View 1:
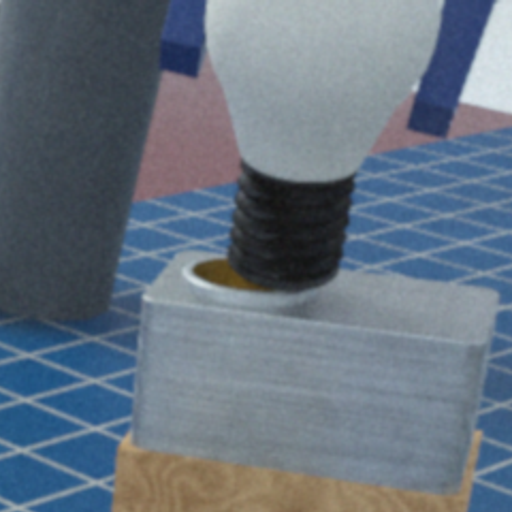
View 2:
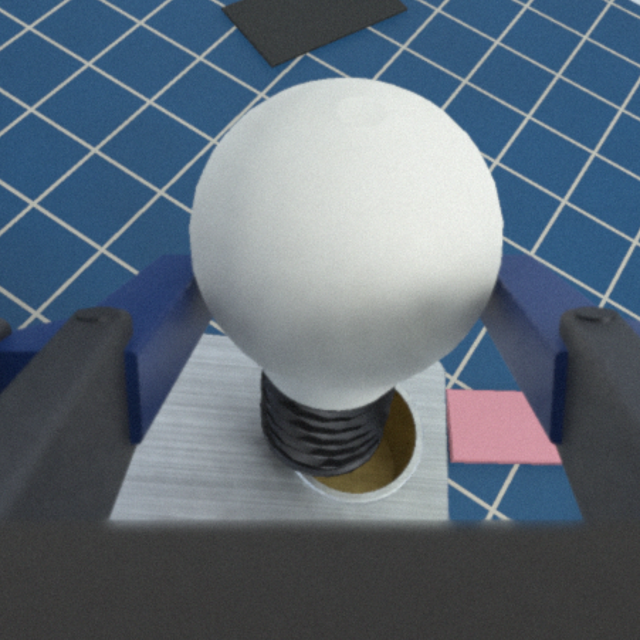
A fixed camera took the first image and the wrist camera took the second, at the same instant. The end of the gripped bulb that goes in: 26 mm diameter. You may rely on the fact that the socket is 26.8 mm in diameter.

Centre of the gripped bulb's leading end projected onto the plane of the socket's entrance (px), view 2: (321, 427)
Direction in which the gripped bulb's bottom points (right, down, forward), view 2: [-0.09, 0.66, 0.74]
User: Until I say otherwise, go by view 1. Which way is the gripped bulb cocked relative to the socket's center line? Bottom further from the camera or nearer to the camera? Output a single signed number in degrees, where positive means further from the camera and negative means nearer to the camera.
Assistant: 11
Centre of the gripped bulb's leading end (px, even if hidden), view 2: (322, 423)
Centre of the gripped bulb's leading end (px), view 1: (282, 265)
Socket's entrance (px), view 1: (250, 274)
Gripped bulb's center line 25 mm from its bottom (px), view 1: (299, 159)
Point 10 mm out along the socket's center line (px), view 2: (361, 413)
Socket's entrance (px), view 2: (354, 429)
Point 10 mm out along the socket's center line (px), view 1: (255, 229)
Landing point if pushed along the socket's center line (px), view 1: (281, 277)
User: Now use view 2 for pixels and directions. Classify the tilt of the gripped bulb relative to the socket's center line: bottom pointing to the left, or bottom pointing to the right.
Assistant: Right
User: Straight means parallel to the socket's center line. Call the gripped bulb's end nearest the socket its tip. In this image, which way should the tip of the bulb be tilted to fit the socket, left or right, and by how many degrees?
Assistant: Left, 6 degrees
